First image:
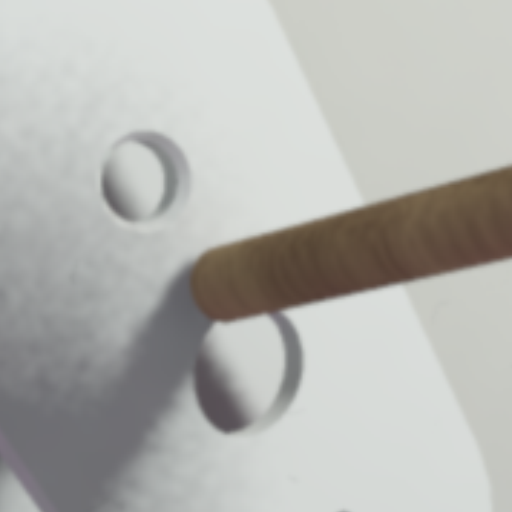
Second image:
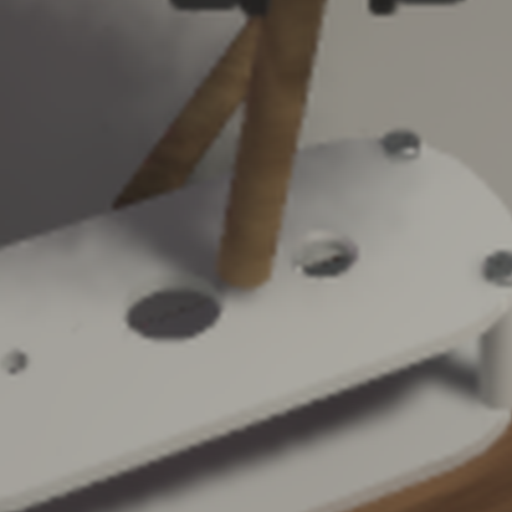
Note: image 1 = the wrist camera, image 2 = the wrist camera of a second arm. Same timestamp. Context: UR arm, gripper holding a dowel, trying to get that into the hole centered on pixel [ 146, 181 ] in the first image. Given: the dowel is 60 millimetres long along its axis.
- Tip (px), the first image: [224, 284]
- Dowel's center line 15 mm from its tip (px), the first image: [365, 248]
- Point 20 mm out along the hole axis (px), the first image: [339, 173]
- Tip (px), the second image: [243, 268]
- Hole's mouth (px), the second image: [323, 254]
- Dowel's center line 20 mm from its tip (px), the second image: [271, 127]
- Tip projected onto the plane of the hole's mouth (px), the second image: [244, 283]
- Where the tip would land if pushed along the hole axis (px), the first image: [206, 283]

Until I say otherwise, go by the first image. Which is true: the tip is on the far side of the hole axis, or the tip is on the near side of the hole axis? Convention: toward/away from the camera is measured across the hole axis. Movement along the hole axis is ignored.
Far side

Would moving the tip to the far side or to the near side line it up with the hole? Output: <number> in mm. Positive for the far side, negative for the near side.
-5

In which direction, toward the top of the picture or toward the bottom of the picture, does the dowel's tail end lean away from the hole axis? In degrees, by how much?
11 deg up

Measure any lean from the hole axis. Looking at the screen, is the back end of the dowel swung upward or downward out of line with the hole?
upward

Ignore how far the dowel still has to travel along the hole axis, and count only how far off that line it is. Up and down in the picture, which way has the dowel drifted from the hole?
Down

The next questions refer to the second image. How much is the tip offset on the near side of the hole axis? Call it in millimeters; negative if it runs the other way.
+4

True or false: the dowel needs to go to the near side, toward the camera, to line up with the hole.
False

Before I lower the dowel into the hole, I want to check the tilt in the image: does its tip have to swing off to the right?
Yes

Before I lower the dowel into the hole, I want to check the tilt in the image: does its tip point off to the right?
No
